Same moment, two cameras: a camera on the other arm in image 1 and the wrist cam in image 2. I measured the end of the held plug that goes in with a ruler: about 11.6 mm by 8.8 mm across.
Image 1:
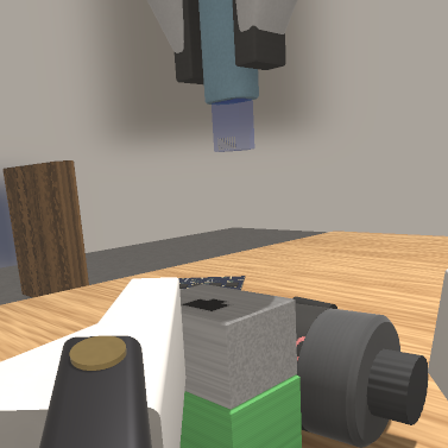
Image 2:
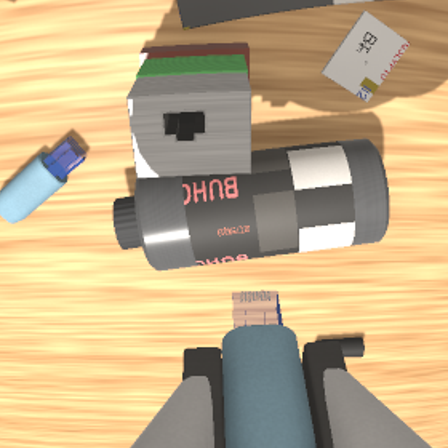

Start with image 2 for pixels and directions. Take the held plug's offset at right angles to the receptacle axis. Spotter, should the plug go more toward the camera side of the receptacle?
Yes

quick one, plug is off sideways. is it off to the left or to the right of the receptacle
to the right

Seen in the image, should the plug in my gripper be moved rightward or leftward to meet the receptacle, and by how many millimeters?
Leftward, 18.2 mm
